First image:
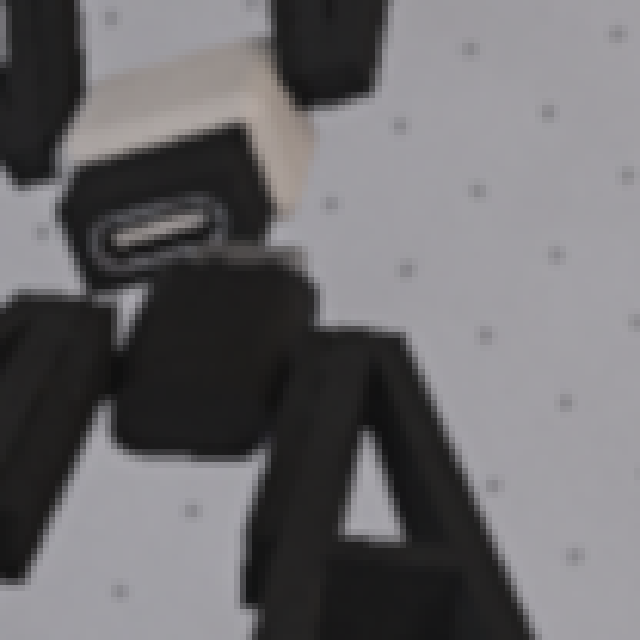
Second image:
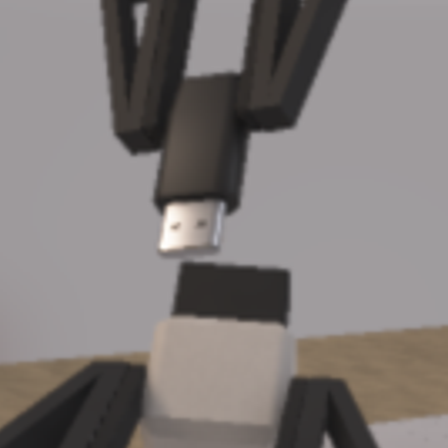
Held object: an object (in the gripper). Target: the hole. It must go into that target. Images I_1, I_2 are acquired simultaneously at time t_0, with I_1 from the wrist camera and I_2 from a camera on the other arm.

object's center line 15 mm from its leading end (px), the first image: (216, 347)
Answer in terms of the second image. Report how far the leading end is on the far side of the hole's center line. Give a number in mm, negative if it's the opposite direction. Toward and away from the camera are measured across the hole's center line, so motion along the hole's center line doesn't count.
2.8
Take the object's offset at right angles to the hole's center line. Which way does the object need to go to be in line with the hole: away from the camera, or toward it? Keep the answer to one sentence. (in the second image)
It needs to go toward the camera.
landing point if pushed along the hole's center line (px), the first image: (257, 233)
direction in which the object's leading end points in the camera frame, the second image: [-0.08, 0.87, -0.48]
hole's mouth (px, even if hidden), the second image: (236, 279)
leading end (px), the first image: (249, 260)
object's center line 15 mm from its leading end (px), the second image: (204, 155)
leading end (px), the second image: (188, 253)
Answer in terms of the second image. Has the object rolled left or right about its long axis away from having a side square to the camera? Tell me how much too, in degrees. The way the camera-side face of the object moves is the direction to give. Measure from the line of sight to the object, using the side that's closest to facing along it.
27° left
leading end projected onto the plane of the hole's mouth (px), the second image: (183, 284)
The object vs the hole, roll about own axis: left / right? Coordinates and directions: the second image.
left
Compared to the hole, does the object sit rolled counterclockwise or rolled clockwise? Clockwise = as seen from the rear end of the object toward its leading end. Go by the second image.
clockwise
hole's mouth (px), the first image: (158, 232)
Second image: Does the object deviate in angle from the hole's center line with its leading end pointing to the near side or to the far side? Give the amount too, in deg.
3° to the far side
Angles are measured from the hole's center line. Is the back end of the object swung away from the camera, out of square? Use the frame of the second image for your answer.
No
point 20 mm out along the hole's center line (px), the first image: (109, 358)
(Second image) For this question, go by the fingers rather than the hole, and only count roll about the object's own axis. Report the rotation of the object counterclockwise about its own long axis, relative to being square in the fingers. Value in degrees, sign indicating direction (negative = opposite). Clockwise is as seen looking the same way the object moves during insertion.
4
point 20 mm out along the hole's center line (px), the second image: (255, 151)
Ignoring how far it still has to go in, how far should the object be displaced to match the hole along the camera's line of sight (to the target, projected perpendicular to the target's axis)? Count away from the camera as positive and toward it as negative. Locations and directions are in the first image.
+2.4 mm
